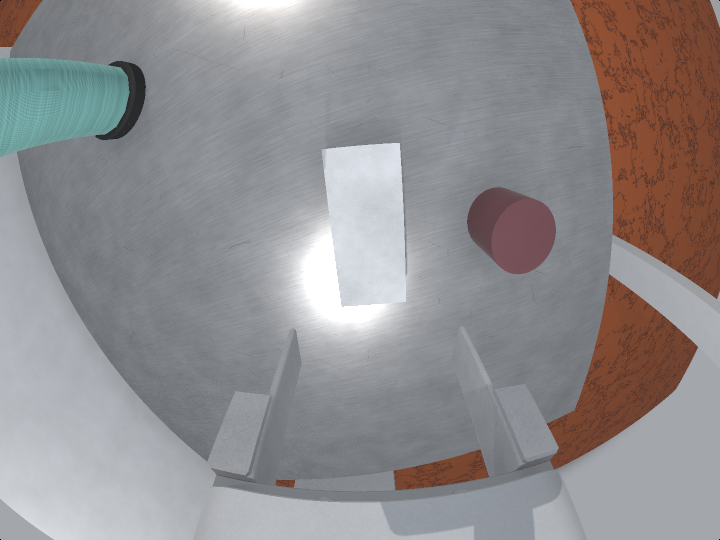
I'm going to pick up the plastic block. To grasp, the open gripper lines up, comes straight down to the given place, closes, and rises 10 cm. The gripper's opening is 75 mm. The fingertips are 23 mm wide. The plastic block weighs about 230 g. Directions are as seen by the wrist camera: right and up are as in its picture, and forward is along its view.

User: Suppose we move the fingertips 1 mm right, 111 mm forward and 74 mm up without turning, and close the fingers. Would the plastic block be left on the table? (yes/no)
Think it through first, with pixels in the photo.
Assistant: Open fingertips: (327, 227) and (413, 227)
Their height above the table: 16 mm
Way in: clear.
The fingers overlap it by 15 mm from their tips.
Width at the pads: 60 mm
Once gripped, the pads press on it head-on.
Weight: about 230 g
Center of mass: (367, 226), 0 mm horizontally from the middle of where it's gripped
The pads can hold that.
Answer: no

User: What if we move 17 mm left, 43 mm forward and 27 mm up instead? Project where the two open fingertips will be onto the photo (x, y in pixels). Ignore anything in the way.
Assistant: (287, 285) and (407, 285)

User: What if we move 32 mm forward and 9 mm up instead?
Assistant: (310, 317) and (438, 316)

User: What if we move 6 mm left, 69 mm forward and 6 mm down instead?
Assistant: (311, 329) and (415, 328)

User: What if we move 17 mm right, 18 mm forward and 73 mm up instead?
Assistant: (338, 201) and (473, 204)

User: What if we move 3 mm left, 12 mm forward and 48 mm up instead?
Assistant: (297, 248) and (443, 247)

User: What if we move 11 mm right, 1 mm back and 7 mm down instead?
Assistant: (321, 362) and (474, 357)

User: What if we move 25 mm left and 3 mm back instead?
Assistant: (248, 346) and (405, 349)

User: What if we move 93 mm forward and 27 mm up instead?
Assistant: (323, 282) and (417, 282)
